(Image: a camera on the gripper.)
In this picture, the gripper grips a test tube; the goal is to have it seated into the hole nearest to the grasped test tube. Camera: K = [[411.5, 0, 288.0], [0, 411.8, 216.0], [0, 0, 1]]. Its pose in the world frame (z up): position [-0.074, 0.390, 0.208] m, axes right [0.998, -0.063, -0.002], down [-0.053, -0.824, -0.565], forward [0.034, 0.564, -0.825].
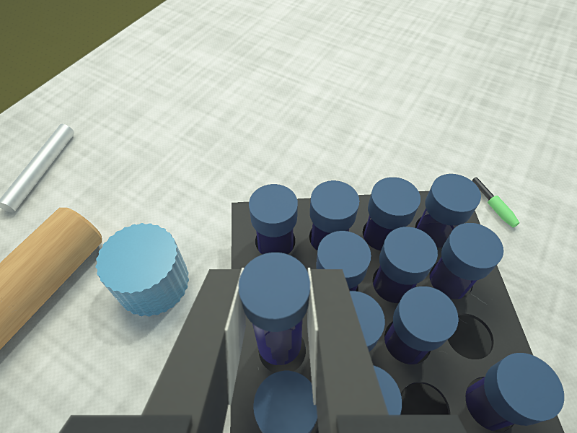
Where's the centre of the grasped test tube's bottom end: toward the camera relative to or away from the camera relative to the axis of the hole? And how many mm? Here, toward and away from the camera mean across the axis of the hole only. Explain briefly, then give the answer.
Lower end at [279, 343], hole at [282, 349]
Gap along the axis ≈ 8.2 mm
Pushed straight in, it lands at [279, 349]
Its miss has a component of 0.4 px away from the camera
Scale that way ≈ 2.32 px/mm
Offset = 0.4 / 2.32 = 0.2 mm
Answer: Away, 0.2 mm

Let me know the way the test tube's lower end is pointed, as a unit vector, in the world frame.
[0.01, 0.00, -1.00]

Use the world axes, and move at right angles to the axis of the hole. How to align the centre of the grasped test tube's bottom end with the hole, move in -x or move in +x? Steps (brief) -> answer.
Move right ≈ 1.0 mm, along [1.00, 0.00, 0.00]
Move away from the camera ≈ -0.2 mm, along [0.00, 1.00, 0.00]
x: 1.0 × 1.0 + -0.2 × 0.0 = 1.0 mm
Answer: +x

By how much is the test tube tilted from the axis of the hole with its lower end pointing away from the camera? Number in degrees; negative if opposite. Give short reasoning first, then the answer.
Lower end at [279, 343]
50 mm back along its center line: [275, 294]
If it were straight, that would be at [276, 294]
The difference has a component of 0.1 px away from the camera
At about 2.94 px/mm, that's 0.1 / 2.94 = 0.0 mm
Its upper end leans asin(0.0 / 50) = 0° that way
Answer: 0

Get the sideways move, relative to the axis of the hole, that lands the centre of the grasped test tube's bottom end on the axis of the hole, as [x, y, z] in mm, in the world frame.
[1.0, -0.2, 0.0]

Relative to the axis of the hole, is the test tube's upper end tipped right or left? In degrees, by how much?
0°

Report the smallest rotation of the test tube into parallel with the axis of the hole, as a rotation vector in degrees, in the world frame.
[0, 0, 0]
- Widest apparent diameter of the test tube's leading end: 39 px
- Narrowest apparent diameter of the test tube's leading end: 38 px
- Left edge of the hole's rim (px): [258, 351]
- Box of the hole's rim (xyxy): [258, 326, 305, 374]
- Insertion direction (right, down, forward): [0.00, 0.56, 0.83]
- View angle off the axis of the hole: 16°
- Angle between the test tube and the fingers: 50°
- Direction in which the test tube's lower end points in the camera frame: [0.01, 0.56, 0.83]
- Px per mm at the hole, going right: 2.3
